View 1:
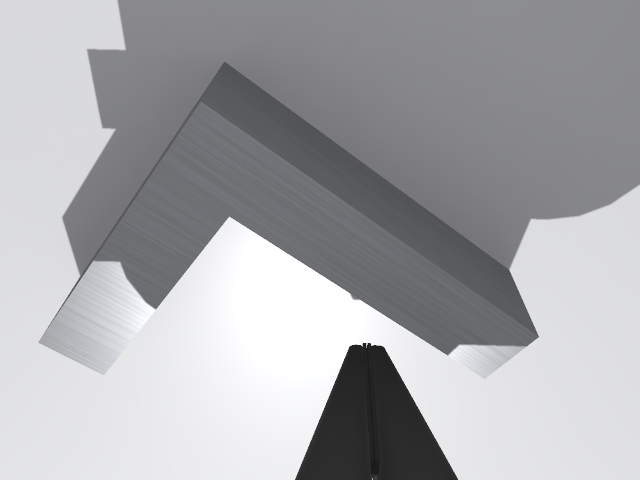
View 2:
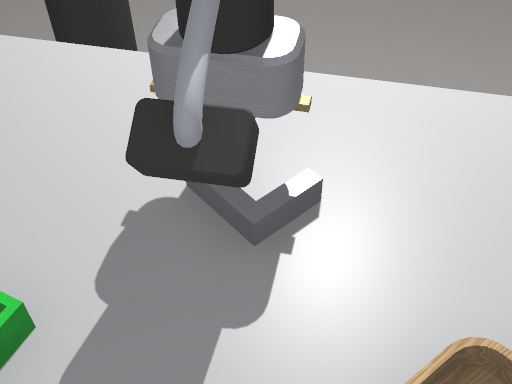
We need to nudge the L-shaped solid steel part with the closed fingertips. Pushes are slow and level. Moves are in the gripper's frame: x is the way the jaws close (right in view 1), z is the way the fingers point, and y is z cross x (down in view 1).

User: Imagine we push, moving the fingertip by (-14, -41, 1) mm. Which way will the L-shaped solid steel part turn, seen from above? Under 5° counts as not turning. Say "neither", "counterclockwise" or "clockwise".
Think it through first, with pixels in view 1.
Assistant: The push goes from (365, 354) to (303, 193).
In view 1, it goes mostly up.
The center of mass is at (274, 236).
The push's line passes right of the center of mass.
Pushing up, right of the center of mass, turns it counterclockwise.
Answer: counterclockwise
